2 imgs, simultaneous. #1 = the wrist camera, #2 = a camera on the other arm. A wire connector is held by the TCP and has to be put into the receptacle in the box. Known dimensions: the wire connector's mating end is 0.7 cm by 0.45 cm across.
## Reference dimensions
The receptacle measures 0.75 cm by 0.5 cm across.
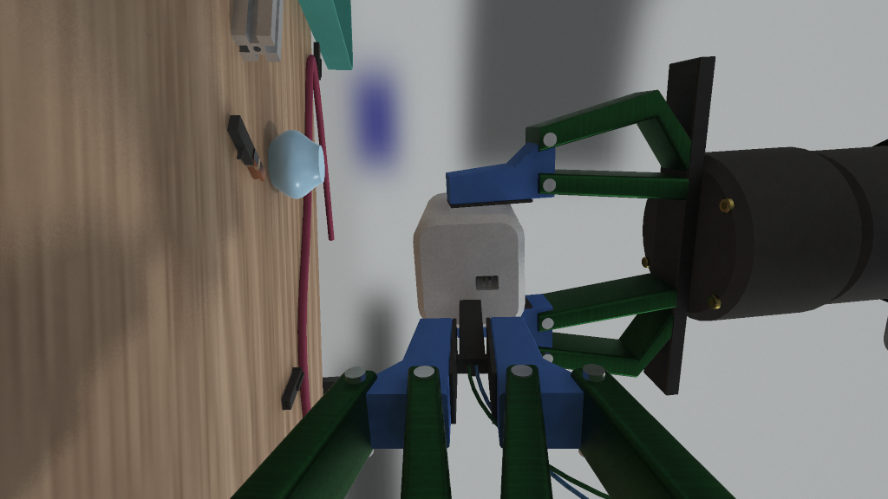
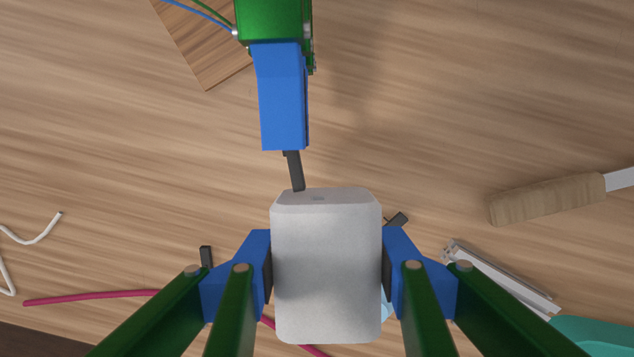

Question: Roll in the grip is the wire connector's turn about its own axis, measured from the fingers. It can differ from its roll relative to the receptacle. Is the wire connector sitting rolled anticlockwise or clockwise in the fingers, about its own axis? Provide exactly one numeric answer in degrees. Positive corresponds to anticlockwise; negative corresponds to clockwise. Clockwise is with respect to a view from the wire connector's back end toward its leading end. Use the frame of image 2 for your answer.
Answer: 0

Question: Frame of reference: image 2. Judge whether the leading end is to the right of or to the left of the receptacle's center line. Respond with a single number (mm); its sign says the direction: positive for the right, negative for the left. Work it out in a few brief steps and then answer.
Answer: Leading end at (300, 190), receptacle at (317, 198)
Gap along the axis ≈ 2.0 mm
Pushed straight in, it lands at (300, 195)
Its miss has a component of 17.2 px to the left
Scale that way ≈ 2.69 px/mm
Offset = 17.2 / 2.69 = 6.4 mm
=> -6.4

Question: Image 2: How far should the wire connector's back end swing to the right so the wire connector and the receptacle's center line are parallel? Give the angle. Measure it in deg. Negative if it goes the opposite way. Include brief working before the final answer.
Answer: Leading end at (300, 190)
10 mm back along its center line: (295, 164)
If it were straight, that would be at (299, 163)
The difference has a component of 4.0 px to the left
At about 2.67 px/mm, that's 4.0 / 2.67 = 1.5 mm
Its back end leans asin(1.5 / 10) = 9° that way, so its leading end points to the right
=> 9

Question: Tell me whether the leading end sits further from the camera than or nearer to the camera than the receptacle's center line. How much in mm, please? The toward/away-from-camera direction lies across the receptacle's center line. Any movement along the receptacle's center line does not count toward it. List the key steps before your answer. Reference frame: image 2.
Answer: Image 2: leading end at (300, 190), receptacle at (317, 198)
Image 1: leading end at (470, 305), receptacle at (487, 283)
Let g be the gap along the axis, d the offset away from image 2's camera, and s the offset to the right in image 2
s ≈ -6.4 mm
In image 2 it looks 3.2 mm out along the axis: 0.98 g + 0.21 d + 0.01 s = 3.2
In image 1 it looks -6.4 mm across the axis (right is positive): -1.0 d + 0.04 s = -6.4
Solving: g = 2.0 mm, d = 6.1 mm
=> further, 6.1 mm

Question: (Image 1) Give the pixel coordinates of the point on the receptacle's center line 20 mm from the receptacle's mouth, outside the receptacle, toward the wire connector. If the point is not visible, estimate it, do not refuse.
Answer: (490, 308)

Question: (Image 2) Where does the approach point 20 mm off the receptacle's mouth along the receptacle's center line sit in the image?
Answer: (315, 142)

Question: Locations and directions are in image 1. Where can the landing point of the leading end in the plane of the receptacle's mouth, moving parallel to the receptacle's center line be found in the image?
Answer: (470, 302)
